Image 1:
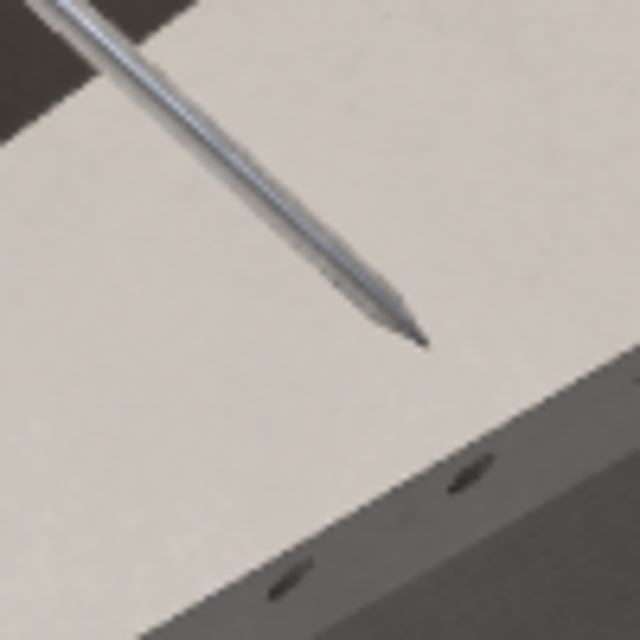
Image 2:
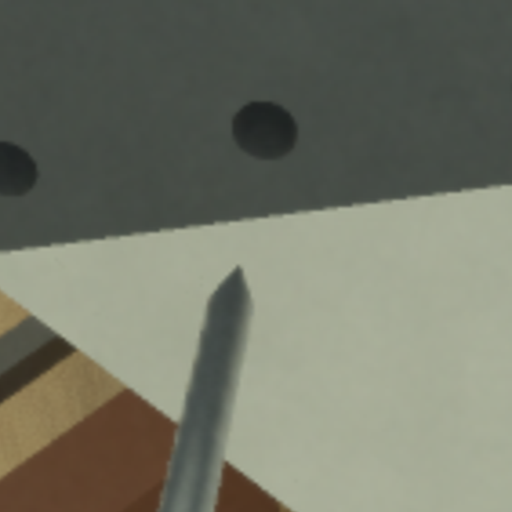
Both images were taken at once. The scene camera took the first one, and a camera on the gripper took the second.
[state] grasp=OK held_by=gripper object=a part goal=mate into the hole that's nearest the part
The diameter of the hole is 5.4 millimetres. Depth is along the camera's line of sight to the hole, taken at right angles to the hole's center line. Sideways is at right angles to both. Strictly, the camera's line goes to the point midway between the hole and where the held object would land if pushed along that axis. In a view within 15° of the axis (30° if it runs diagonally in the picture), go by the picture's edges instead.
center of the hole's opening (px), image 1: [471, 473]
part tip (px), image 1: [429, 347]
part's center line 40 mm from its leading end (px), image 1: [103, 45]
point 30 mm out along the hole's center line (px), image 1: [254, 232]
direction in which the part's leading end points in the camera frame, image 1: [0.65, 0.68, 0.34]
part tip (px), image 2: [238, 268]
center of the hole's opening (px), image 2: [264, 130]
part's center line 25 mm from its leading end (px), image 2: [196, 462]
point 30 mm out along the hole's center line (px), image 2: [179, 352]
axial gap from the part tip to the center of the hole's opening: 0.011 m
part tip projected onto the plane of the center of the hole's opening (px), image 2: [265, 196]
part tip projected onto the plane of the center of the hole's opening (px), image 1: [503, 430]
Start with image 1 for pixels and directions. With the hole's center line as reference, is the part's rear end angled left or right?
left
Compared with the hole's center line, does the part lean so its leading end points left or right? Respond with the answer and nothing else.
right
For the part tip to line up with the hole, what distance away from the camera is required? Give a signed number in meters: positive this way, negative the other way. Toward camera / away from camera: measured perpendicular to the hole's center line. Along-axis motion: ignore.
-0.004
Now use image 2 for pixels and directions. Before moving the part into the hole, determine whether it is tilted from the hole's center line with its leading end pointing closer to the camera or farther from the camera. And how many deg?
farther, 4°
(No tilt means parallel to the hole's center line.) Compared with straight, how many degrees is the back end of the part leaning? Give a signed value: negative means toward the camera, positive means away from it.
-4°
